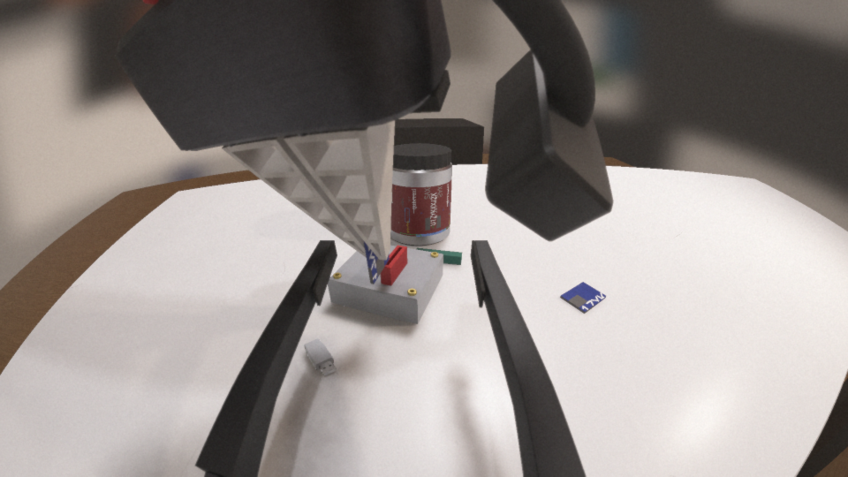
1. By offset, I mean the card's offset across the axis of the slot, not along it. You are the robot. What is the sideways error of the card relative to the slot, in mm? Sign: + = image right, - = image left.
-9 mm
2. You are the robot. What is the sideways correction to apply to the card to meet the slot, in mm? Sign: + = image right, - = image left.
+9 mm
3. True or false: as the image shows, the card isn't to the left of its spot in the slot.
False
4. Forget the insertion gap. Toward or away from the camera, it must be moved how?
Away from the camera
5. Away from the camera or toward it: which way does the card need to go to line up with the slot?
away
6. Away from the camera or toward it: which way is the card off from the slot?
toward
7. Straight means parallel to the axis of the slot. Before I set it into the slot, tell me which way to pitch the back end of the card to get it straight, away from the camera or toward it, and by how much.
Away from the camera by 9°
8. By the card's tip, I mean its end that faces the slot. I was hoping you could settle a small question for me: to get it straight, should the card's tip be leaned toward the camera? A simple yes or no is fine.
Yes
